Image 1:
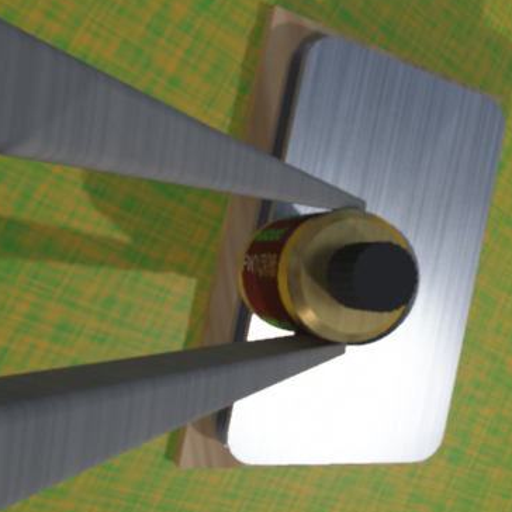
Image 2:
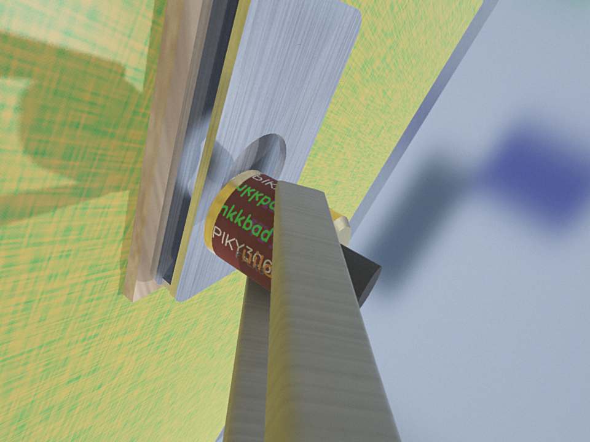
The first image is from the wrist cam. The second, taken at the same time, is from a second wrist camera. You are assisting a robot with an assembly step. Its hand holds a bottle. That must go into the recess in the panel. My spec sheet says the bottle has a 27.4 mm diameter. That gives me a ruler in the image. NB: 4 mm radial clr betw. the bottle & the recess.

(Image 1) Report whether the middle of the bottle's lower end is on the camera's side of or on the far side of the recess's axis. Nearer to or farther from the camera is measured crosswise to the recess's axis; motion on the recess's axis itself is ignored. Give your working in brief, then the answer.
Image 1: leading end at x=295, y=273, recess at x=361, y=281
Image 2: leading end at x=233, y=209, recess at x=254, y=179
Let g be the gap along the axis, d the offset away from image 1's camera, and s the offset downward in image 1
s ≈ 2.8 mm
In image 1 it looks -15.0 mm out along the axis: 0.44 g + 0.9 d - 0.01 s = -15.0
In image 2 it looks -0.3 mm out along the axis: 0.89 g + 0.42 d + 0.18 s = -0.3
Solving: g = 9.0 mm, d = -21.1 mm
Final answer: Camera's side
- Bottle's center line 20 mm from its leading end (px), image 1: x=330, y=275
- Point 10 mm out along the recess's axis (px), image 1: x=378, y=286
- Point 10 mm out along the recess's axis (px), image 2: x=276, y=194
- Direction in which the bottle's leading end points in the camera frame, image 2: [-0.81, -0.46, 0.37]
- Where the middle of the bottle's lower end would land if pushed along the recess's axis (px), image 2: x=211, y=194
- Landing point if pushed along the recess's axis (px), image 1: x=281, y=269
